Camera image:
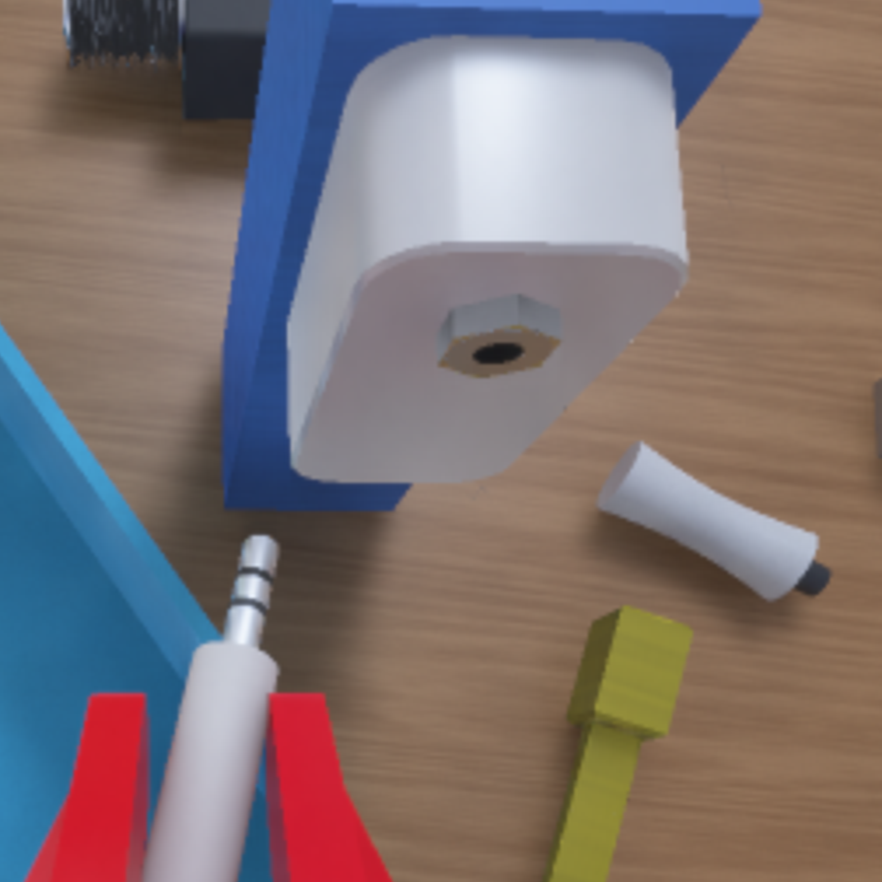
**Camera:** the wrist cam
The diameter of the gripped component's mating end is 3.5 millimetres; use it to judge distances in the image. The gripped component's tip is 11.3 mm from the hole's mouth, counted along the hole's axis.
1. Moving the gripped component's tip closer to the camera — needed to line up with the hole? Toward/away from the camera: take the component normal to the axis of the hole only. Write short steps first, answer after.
Tip at [262, 542], hole at [498, 353]
Gap along the axis ≈ 11.3 mm
Pushed straight in, it lands at [260, 432]
Its miss has a component of 62.2 px farther from the camera
Scale that way ≈ 4.31 px/mm
Offset = 62.2 / 4.31 = 14.4 mm
So: yes

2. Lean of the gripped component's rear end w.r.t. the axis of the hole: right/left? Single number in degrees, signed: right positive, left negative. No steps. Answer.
-9

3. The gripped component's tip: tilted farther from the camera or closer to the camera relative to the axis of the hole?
farther

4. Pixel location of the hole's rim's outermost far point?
[495, 363]

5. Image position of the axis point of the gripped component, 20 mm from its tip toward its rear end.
[222, 722]

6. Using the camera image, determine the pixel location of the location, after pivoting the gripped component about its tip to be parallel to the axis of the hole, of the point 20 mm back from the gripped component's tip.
[265, 747]

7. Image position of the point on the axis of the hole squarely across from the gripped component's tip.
[505, 483]
